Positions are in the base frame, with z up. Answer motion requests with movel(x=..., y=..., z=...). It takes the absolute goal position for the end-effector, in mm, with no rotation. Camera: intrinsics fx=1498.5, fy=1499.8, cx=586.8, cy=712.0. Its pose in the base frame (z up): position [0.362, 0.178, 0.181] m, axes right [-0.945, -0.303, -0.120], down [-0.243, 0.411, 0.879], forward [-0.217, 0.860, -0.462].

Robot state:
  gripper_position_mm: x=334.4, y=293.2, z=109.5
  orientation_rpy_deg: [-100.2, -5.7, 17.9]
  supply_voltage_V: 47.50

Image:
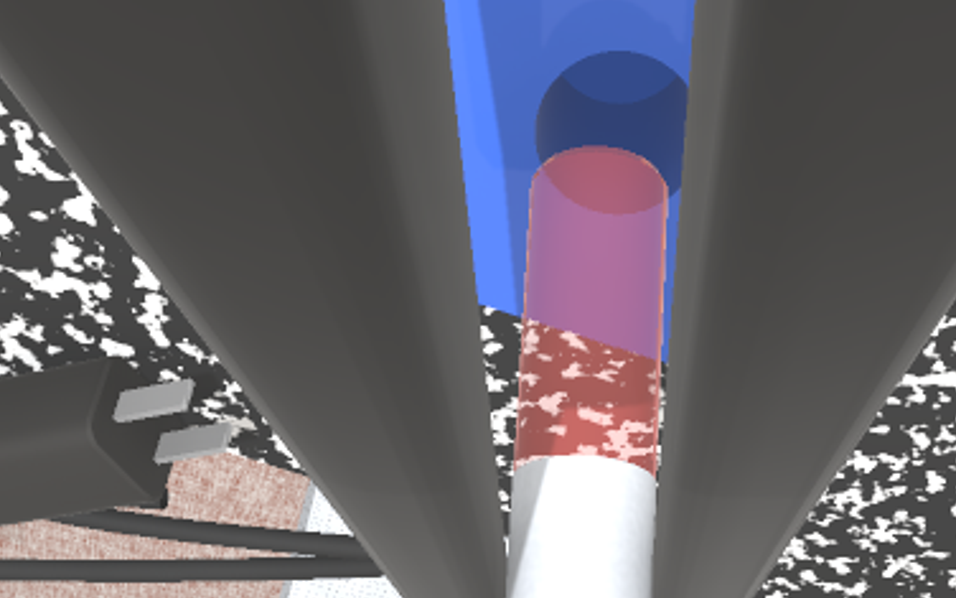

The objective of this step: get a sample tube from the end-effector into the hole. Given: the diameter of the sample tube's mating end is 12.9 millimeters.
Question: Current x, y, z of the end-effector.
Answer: x=334.4, y=293.2, z=109.5
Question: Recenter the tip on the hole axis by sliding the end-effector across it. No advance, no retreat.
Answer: movel(x=332.8, y=292.6, z=109.3)
